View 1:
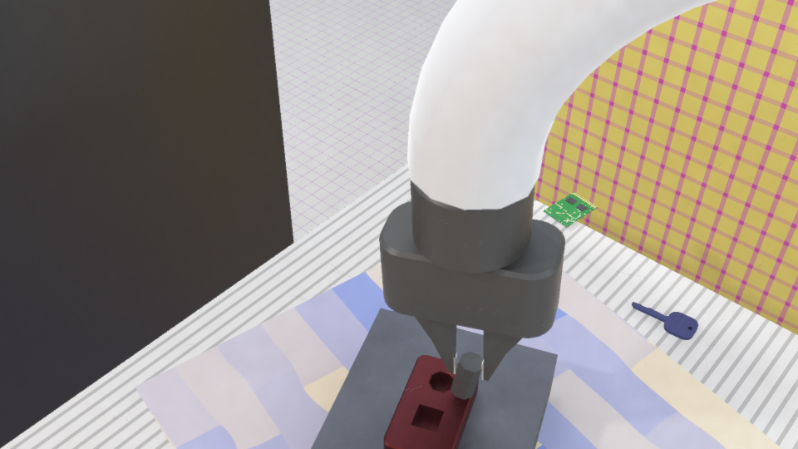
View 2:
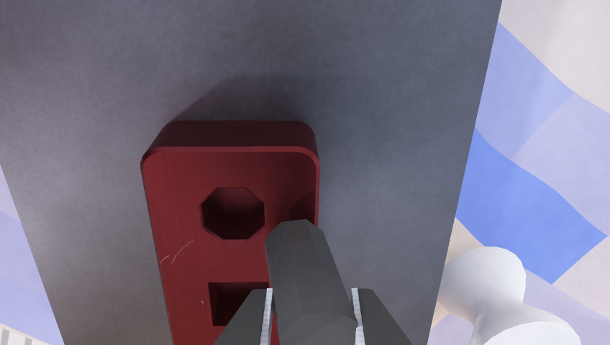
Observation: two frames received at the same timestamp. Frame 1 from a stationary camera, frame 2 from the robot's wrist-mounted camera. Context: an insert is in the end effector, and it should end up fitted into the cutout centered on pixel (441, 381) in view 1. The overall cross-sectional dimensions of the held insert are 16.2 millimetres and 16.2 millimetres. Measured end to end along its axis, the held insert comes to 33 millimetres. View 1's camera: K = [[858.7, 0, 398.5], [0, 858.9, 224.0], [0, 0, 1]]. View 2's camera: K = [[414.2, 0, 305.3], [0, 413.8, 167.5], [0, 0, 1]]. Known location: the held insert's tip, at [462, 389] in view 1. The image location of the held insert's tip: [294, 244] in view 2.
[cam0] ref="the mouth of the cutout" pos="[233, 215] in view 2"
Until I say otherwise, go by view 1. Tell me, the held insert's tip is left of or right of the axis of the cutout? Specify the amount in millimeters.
right, 15.3 mm
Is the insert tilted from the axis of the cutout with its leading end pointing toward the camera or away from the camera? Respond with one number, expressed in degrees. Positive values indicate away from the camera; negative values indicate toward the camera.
1.8
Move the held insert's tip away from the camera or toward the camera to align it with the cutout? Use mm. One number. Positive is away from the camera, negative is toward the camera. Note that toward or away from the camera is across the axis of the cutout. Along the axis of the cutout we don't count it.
9.6
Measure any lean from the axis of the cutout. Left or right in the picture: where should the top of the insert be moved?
Left
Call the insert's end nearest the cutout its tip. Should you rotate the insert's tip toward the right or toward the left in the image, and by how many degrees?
Toward the right, 8.1°
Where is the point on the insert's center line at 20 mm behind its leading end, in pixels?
[468, 372]
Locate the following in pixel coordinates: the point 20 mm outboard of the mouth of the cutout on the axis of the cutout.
[443, 363]
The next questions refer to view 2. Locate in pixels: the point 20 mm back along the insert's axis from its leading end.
[308, 296]
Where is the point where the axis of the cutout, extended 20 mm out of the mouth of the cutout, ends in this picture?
[224, 262]
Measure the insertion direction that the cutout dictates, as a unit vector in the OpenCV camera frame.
[-0.04, -0.46, 0.89]
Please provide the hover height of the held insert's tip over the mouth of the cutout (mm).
5.7 mm
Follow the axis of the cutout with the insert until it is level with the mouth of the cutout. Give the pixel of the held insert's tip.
[293, 232]
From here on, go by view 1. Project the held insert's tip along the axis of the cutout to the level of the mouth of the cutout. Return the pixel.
[462, 394]
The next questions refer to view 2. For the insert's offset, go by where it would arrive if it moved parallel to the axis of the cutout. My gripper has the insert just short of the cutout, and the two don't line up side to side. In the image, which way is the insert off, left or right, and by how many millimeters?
Right, 17.5 mm
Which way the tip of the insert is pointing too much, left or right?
It points too much to the left.
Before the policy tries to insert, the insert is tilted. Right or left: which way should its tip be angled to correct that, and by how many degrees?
Right, 8.2 degrees
